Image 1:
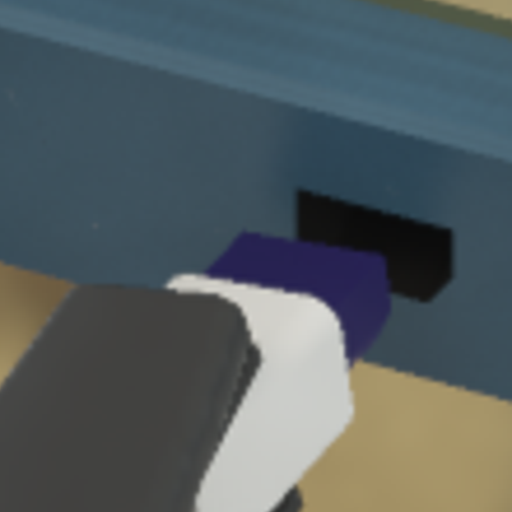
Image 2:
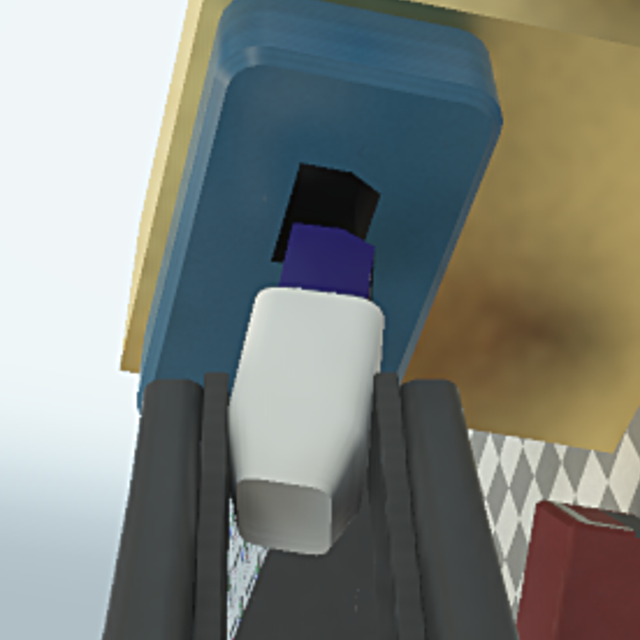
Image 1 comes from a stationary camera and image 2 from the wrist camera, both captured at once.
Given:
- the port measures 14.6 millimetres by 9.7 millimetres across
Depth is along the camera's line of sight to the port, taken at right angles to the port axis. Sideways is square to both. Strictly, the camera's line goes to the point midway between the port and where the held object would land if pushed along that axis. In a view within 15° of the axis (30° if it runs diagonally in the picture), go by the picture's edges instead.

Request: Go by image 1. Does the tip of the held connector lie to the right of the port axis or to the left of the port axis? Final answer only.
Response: Left

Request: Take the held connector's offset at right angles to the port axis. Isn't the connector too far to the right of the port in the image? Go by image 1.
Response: No

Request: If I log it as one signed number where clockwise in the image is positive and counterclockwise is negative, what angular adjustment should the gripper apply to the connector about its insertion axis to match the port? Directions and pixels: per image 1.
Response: 13°

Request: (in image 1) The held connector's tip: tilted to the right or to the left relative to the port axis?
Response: Right

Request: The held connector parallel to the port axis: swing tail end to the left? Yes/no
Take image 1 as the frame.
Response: No

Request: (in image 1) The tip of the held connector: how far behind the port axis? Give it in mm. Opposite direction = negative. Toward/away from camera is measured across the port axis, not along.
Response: 2

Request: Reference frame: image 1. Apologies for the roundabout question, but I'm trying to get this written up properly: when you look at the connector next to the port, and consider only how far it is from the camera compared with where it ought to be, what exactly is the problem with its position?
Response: It's too far from the camera

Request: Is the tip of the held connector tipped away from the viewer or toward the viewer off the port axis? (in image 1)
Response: Away

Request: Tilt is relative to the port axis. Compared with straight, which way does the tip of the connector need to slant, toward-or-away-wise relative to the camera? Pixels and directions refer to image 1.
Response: Toward the camera
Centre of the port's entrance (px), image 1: (374, 249)
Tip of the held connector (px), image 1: (321, 286)
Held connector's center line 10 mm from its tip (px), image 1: (264, 347)
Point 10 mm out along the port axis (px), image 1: (332, 326)
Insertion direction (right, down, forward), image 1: [0.34, -0.59, 0.74]
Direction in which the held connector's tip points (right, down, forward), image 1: [0.46, -0.44, 0.77]
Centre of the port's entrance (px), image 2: (327, 221)
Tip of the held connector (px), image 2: (333, 270)
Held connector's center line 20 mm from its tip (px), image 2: (304, 416)
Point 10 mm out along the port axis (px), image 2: (329, 280)
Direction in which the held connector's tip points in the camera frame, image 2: [0.18, -0.66, 0.73]
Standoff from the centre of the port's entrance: 5 mm
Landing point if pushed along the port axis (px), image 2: (332, 243)
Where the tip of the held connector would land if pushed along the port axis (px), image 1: (339, 251)

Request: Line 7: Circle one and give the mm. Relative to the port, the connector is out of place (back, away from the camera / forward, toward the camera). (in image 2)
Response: Back, away from the camera, 3 mm

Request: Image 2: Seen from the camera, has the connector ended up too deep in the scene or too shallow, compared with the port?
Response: Too deep

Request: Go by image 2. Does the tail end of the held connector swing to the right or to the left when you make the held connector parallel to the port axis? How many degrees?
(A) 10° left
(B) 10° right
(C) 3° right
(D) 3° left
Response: B

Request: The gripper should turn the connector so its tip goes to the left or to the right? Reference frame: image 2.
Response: So the tip goes to the left.
